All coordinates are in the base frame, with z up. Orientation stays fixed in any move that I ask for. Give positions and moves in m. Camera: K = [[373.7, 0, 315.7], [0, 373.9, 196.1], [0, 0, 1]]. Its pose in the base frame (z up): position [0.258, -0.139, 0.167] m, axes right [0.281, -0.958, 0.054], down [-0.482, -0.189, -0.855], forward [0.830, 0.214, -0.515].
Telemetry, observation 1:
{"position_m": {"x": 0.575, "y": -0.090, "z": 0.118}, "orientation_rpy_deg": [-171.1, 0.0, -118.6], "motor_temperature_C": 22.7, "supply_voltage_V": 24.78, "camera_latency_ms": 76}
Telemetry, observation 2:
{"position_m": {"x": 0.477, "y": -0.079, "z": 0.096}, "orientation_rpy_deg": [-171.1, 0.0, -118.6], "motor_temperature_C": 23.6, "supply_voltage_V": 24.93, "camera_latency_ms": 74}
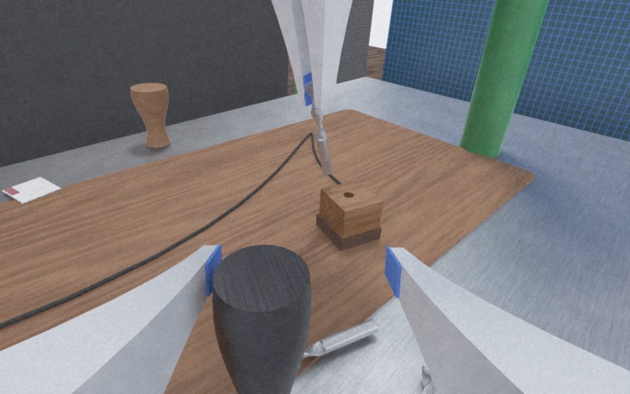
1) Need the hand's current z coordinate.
0.096 m
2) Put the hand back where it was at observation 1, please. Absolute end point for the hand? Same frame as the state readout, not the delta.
{"x": 0.575, "y": -0.090, "z": 0.118}
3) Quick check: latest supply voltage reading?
24.93 V
